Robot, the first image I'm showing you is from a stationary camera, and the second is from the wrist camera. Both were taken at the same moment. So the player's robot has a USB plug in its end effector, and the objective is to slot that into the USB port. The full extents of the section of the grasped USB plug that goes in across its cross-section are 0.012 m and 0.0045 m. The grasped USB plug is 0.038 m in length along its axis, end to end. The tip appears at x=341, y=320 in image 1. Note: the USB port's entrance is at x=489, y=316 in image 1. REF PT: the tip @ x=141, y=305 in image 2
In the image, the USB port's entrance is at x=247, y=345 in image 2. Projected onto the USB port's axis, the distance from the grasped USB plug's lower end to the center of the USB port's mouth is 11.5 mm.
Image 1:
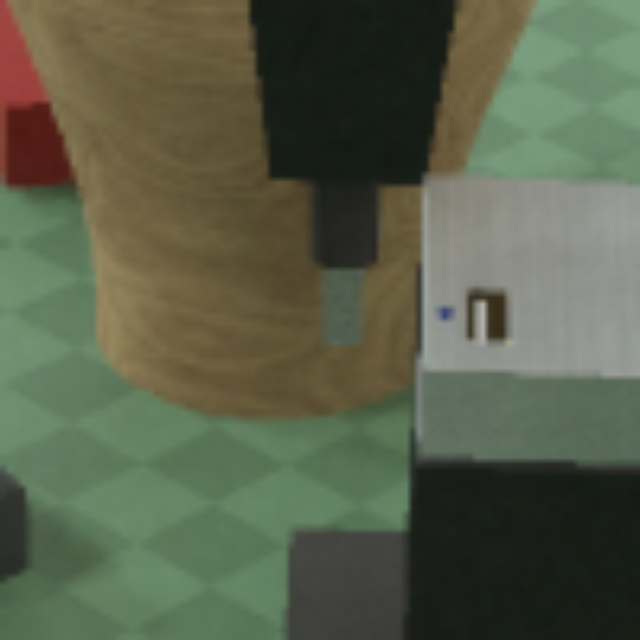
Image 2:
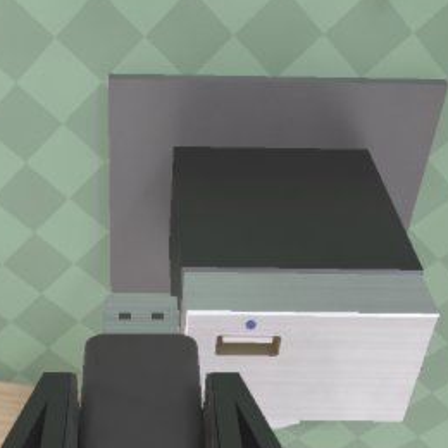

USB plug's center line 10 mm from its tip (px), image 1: x=343, y=247
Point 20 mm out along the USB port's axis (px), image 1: x=496, y=177
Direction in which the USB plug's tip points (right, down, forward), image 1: [-0.15, 0.83, 0.54]
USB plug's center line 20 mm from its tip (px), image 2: x=141, y=385
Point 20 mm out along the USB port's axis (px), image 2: x=258, y=417
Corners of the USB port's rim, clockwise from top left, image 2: x=216, y=335, x=281, y=336, x=278, y=356, x=214, y=355
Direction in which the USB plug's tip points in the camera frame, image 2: [0.00, -0.68, 0.73]
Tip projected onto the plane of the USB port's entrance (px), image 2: x=141, y=267
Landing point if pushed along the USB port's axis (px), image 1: x=339, y=402
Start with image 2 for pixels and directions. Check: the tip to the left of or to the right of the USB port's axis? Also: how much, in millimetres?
19 mm left
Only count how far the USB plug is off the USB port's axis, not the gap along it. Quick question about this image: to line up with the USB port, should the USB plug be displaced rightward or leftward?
It should be displaced rightward.
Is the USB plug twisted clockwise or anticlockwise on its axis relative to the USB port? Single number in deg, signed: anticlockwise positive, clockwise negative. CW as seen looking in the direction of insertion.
1
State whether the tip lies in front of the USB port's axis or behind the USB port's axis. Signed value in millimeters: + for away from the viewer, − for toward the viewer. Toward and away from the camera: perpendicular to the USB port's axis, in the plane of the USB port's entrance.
-20
